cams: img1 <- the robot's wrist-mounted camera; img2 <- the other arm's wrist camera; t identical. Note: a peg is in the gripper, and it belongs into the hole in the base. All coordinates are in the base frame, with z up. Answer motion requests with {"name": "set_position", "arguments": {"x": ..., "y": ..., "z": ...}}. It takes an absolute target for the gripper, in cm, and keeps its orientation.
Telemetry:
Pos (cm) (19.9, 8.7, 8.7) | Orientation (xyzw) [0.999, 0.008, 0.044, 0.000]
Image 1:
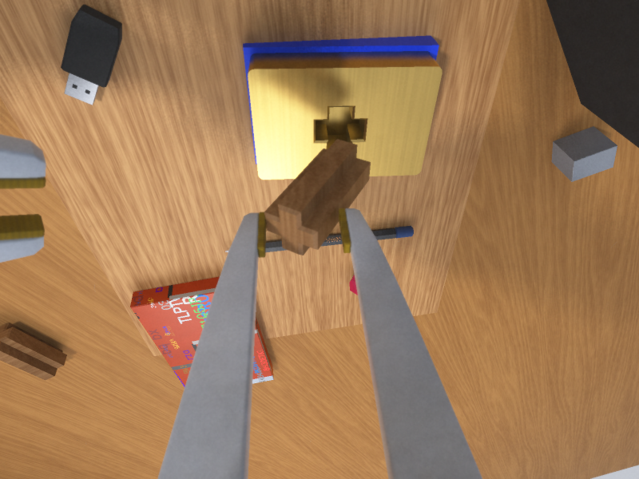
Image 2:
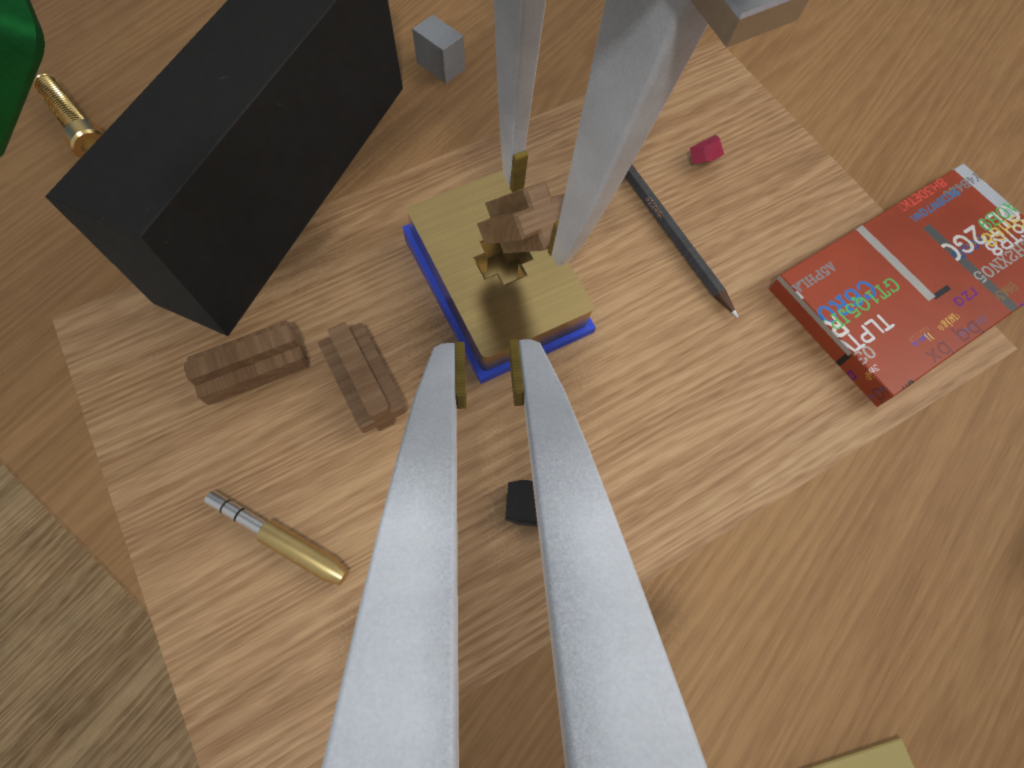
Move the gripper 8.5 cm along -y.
{"name": "set_position", "arguments": {"x": 19.9, "y": 0.2, "z": 8.7}}
